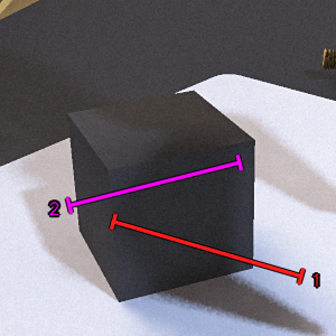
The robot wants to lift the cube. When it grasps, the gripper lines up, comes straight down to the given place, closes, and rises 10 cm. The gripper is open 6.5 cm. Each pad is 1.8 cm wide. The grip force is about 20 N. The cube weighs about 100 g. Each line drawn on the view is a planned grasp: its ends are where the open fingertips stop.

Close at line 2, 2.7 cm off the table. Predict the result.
It's held firmly, and lifts cleanly.
